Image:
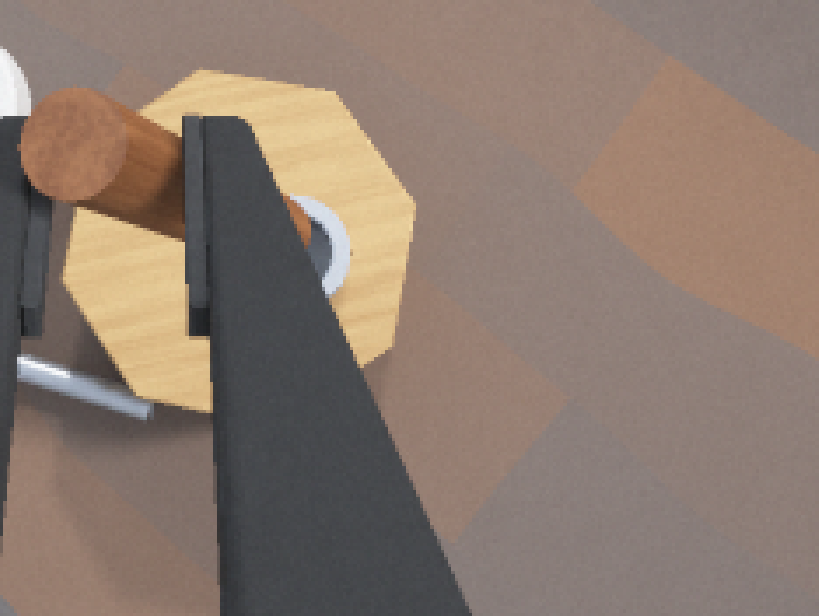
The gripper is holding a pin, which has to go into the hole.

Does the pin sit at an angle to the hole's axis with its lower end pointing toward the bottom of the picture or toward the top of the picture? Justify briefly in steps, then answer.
Lower end at (273, 231)
50 mm back along its center line: (158, 181)
If it were straight, that would be at (244, 194)
The difference has a component of 16.0 px toward the top of the picture
At about 9.47 px/mm, that's 16.0 / 9.47 = 1.7 mm
Its top leans asin(1.7 / 50) = 2° that way, so its lower end points toward the bottom of the picture
So: Down
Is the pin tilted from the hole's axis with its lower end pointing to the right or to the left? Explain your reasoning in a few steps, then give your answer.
Lower end at (273, 231)
50 mm back along its center line: (158, 181)
If it were straight, that would be at (244, 194)
The difference has a component of 86.2 px to the left
At about 9.44 px/mm, that's 86.2 / 9.44 = 9.1 mm
Its top leans asin(9.1 / 50) = 10° that way, so its lower end points to the right
So: Right
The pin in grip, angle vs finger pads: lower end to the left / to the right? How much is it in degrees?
Right, 19°
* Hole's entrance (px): (293, 251)
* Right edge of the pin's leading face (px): (311, 230)
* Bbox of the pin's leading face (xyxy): [237, 193, 311, 269]
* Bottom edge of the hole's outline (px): (293, 290)
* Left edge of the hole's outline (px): (254, 251)
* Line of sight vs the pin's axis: 15°
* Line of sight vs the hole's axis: 5°
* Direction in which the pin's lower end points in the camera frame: [0.32, 0.20, 0.92]
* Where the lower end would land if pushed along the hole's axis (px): (289, 251)
